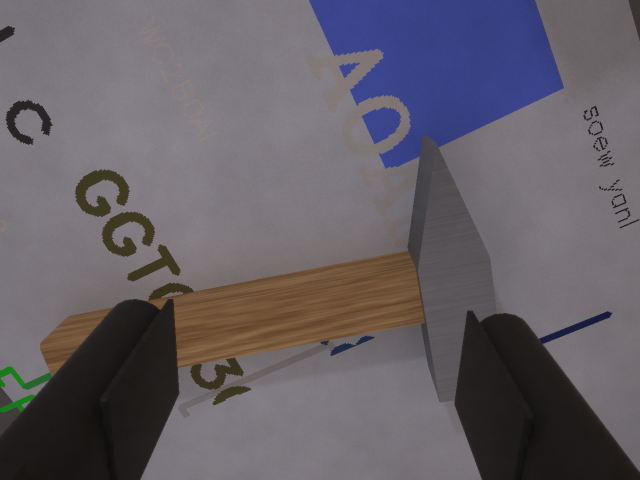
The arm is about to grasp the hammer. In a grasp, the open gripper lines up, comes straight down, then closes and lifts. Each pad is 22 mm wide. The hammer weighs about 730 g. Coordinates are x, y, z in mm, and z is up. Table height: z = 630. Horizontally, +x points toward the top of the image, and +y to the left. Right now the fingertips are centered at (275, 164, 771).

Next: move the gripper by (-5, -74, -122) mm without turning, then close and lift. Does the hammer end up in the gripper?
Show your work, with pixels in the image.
Open fingertips: (429, 211) and (566, 216)
Their height above the table: 19 mm
Way in: a finger hits the hammer at (422, 239).
Answer: No
